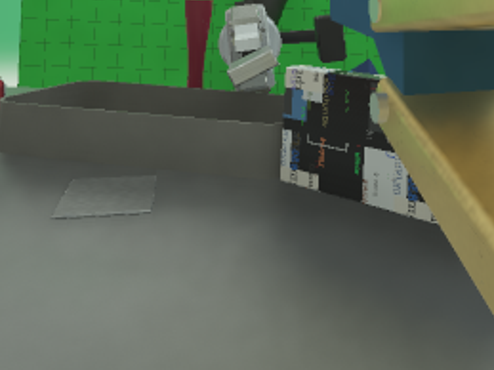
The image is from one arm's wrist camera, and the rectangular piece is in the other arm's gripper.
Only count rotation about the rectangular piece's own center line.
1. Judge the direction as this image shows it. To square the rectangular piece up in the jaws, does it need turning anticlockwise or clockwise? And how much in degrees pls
Clockwise, 18.8°
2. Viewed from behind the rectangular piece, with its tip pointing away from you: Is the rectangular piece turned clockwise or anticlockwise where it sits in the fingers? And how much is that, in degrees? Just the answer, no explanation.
Clockwise, 18.8°
